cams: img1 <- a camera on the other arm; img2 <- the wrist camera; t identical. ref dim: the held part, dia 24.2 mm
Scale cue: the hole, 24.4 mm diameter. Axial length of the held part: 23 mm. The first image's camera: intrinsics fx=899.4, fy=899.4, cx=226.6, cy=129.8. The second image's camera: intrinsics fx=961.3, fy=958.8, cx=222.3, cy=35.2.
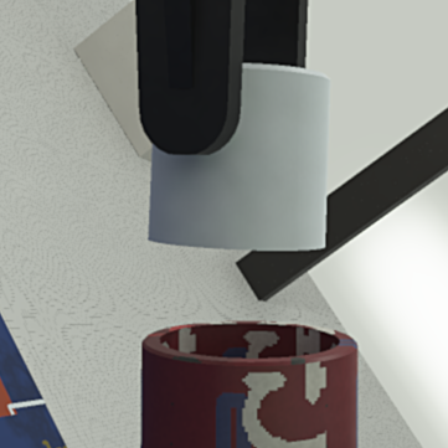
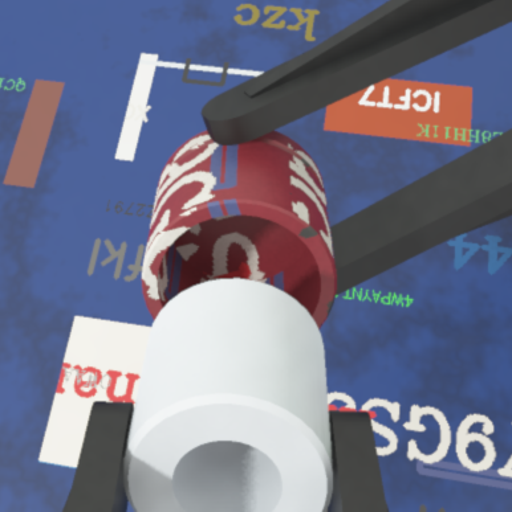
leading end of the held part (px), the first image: (236, 242)
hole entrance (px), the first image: (249, 339)
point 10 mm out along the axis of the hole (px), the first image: (249, 264)
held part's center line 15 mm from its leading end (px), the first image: (240, 132)
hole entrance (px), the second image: (238, 285)
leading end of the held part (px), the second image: (235, 354)
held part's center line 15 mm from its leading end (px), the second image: (230, 433)
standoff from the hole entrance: 13 mm
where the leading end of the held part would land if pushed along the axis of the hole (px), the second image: (237, 296)
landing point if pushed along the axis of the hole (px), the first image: (236, 337)
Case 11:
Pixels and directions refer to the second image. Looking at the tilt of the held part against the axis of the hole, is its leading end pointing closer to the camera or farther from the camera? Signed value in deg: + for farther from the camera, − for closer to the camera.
1.7
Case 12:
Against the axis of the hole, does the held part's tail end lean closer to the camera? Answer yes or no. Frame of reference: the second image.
yes
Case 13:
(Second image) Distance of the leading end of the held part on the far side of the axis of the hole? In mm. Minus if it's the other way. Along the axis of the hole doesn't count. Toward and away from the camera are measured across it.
2
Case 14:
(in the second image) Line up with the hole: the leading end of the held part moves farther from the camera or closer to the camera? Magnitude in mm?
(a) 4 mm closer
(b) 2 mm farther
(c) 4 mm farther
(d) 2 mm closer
d
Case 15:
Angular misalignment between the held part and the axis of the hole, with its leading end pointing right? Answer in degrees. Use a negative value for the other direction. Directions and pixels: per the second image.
1.3
